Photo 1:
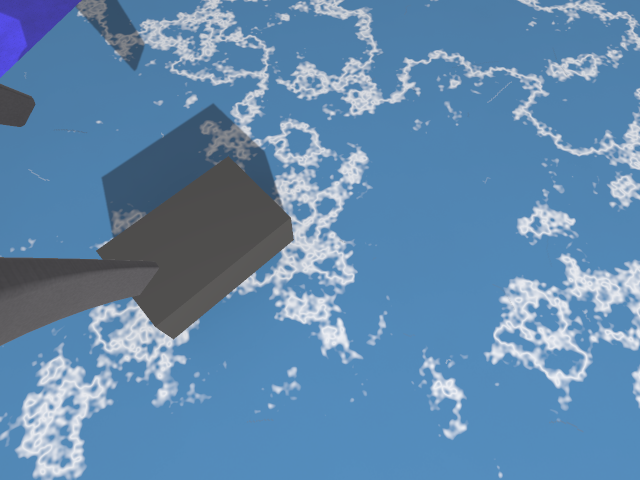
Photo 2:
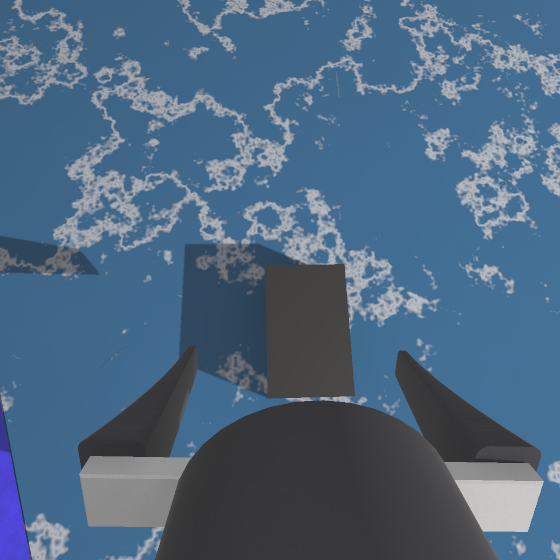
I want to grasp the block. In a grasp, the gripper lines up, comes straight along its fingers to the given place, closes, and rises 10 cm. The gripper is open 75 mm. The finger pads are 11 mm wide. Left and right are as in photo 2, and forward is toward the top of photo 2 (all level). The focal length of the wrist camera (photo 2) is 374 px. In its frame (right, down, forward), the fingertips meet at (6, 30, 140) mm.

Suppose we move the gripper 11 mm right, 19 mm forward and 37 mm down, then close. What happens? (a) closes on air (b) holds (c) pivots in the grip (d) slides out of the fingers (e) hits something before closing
a

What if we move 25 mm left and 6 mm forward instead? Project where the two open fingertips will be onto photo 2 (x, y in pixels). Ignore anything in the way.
(130, 340) and (328, 345)

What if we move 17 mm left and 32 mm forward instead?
(159, 275) and (347, 280)

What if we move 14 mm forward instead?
(199, 320) and (393, 324)

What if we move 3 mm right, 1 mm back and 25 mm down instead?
(213, 366) and (384, 369)

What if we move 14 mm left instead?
(160, 358) and (360, 362)

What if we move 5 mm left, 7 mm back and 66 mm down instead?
(209, 382) and (348, 385)

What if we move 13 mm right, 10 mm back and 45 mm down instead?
(240, 387) and (395, 390)

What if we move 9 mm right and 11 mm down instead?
(224, 360) and (410, 364)
